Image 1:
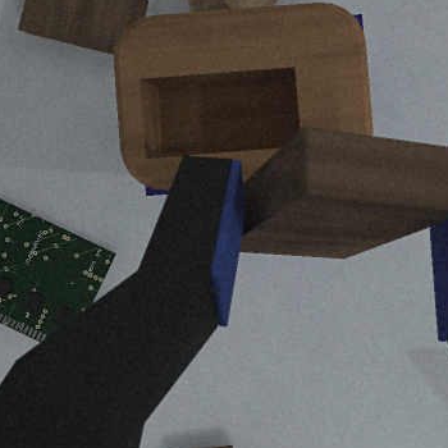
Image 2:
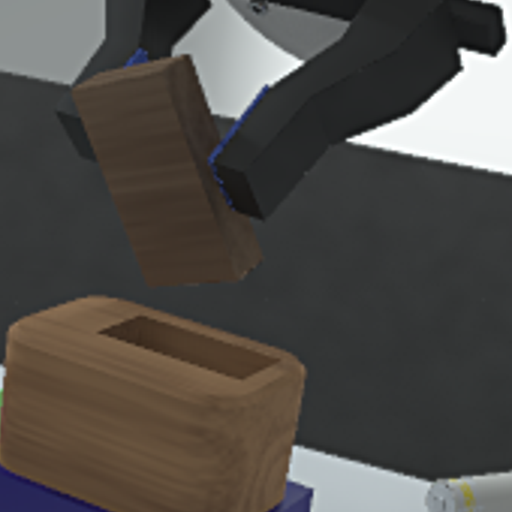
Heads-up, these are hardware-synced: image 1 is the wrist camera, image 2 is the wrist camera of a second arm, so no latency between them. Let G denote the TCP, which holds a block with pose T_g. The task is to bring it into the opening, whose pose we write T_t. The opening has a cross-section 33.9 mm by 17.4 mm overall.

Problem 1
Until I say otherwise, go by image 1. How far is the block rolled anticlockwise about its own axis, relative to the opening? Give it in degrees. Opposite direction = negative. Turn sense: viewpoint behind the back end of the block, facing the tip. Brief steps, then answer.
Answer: Across its tip, its midline runs from (284, 253) to (285, 209)
Matched to the opening, that would run from (287, 253) to (282, 209)
So it's rolled about 8° clockwise
Answer: -8
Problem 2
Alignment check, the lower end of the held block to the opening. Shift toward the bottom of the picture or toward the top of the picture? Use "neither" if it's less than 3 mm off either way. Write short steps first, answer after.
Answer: Tip at (284, 231), opening at (220, 112)
Gap along the axis ≈ 7.0 mm
Pushed straight in, it lands at (286, 227)
Its miss has a component of 114.6 px toward the bottom of the picture
Scale that way ≈ 4.59 px/mm
Offset = 114.6 / 4.59 = 25.0 mm
Answer: up
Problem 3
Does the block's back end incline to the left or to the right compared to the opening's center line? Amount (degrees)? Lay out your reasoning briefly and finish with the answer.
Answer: Tip at (284, 231)
30 mm back along its center line: (343, 197)
If it were straight, that would be at (277, 254)
The difference has a component of 66.3 px to the right
At about 6.1 px/mm, that's 66.3 / 6.1 = 10.9 mm
Its back end leans asin(10.9 / 30) = 21° that way, so its tip points to the left
Answer: 21° right
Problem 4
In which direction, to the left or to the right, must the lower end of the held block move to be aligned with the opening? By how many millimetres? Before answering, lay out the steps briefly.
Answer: Tip at (284, 231), opening at (220, 112)
Gap along the axis ≈ 7.0 mm
Pushed straight in, it lands at (286, 227)
Its miss has a component of 65.6 px to the right
Scale that way ≈ 4.6 px/mm
Offset = 65.6 / 4.6 = 14.3 mm
Answer: 14.3 mm left
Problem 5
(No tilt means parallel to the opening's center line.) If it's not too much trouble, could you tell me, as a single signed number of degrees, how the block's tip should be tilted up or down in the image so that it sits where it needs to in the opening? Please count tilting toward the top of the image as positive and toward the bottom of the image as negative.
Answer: +17°
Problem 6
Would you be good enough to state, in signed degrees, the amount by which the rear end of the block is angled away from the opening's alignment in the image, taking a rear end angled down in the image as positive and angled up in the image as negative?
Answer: -17°
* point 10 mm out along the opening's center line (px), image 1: (213, 109)
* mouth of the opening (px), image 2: (188, 346)
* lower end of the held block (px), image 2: (205, 274)
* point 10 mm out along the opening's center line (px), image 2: (195, 299)
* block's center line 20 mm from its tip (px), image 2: (173, 191)
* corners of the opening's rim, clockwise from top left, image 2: (95, 332), (141, 314), (282, 360), (241, 380)
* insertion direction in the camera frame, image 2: [-0.13, 0.92, 0.36]
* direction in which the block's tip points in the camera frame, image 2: [0.34, 0.86, 0.37]
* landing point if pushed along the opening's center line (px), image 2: (200, 304)
